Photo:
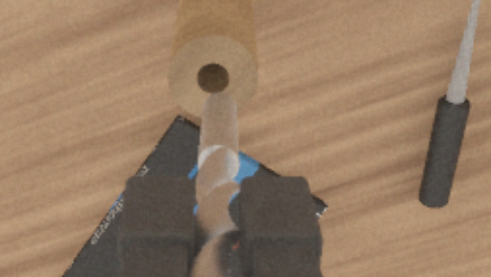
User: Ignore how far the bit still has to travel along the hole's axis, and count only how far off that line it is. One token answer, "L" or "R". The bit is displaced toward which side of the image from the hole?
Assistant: R

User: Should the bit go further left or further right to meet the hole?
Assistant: left

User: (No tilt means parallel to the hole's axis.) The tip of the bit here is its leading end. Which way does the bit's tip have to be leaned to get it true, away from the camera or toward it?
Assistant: Toward

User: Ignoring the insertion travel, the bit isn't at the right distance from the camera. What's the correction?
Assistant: Bring it closer to the camera.
